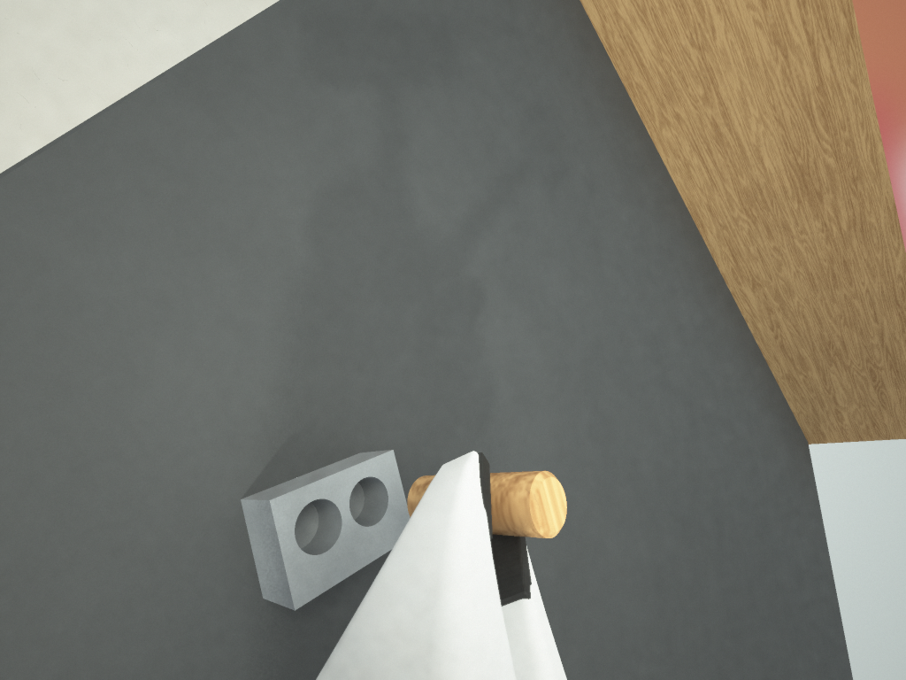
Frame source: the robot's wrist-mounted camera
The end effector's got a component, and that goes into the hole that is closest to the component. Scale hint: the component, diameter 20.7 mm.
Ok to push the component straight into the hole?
Yes. It's lined up and straight, so push it straight in.
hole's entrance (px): (369, 501)
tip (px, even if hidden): (423, 501)
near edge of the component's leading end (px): (407, 501)
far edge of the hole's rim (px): (388, 501)
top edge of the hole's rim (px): (371, 476)
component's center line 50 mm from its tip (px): (521, 503)
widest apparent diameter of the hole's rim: 50 px
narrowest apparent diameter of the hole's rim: 38 px
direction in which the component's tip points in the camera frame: [-0.72, 0.23, 0.66]
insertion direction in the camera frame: [-0.71, 0.23, 0.66]
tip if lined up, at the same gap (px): (422, 502)
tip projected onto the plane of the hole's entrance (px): (370, 500)
